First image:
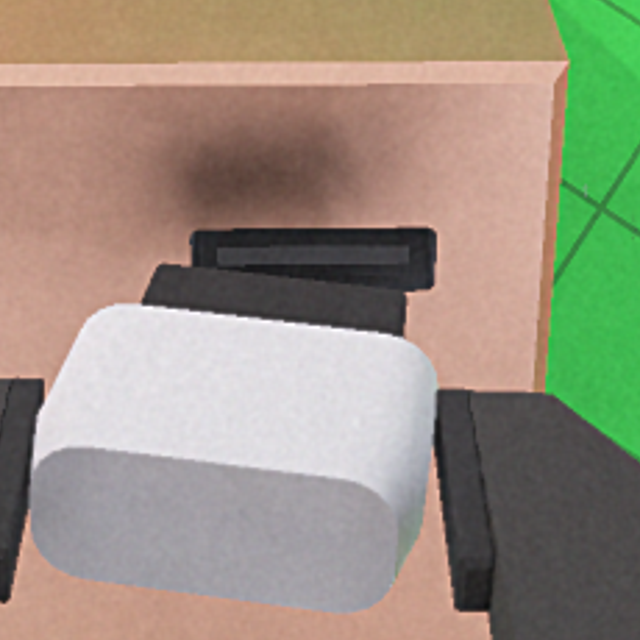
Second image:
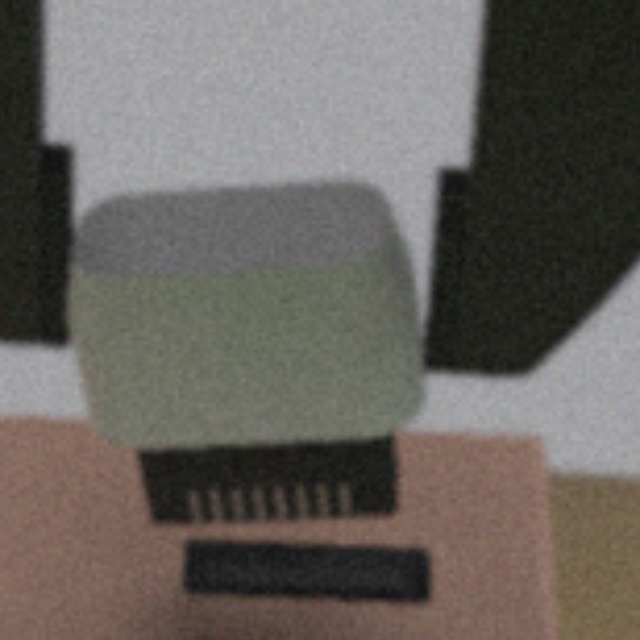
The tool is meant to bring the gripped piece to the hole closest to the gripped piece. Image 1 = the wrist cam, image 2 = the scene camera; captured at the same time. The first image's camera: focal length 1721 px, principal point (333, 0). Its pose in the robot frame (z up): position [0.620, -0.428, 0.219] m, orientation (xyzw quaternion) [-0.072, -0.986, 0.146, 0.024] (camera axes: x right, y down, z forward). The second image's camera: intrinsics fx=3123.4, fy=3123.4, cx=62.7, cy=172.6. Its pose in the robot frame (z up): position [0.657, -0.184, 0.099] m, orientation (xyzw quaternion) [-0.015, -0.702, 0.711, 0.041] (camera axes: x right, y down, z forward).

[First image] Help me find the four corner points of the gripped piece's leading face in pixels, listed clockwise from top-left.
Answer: (156, 260), (408, 289), (403, 354), (155, 325)

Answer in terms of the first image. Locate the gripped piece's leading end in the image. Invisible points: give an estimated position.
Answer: (279, 307)

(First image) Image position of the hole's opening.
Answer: (313, 260)

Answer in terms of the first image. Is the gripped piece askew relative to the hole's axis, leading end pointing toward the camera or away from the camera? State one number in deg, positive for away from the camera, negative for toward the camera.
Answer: +4

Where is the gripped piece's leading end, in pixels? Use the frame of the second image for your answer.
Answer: (275, 498)

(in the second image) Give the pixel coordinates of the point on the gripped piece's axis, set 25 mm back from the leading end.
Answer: (236, 267)

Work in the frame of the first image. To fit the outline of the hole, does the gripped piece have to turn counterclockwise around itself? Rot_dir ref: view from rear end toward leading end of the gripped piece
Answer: Yes

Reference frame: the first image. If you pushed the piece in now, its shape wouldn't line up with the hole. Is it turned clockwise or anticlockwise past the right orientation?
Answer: It's turned clockwise past it.

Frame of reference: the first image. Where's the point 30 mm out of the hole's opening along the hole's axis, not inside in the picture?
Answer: (321, 495)

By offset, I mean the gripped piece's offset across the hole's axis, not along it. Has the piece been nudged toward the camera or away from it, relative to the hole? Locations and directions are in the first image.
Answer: Toward it

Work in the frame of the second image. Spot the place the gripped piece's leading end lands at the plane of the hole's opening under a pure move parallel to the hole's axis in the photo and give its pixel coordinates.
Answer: (272, 563)

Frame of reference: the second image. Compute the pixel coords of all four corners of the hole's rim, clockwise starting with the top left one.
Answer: (183, 537), (431, 547), (432, 605), (180, 594)

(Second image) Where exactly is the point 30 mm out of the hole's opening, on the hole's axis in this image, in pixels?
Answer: (321, 317)

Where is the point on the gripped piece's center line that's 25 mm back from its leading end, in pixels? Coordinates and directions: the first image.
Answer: (222, 494)

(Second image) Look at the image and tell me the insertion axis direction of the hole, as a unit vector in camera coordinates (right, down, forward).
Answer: [0.01, 0.76, 0.65]

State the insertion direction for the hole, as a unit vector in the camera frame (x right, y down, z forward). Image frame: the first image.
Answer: [-0.03, -0.42, 0.91]

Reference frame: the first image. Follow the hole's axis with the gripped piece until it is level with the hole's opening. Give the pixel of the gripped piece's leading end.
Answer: (279, 253)

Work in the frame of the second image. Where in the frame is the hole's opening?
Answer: (306, 570)

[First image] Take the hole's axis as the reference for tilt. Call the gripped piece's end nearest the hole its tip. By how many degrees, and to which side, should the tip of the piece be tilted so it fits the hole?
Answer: 9° to the left

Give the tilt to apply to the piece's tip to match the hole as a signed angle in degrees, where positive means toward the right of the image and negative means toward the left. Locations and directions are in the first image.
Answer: -9°

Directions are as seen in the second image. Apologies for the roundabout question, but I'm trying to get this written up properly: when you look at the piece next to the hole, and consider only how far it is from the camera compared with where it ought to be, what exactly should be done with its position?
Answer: Move it closer to the camera
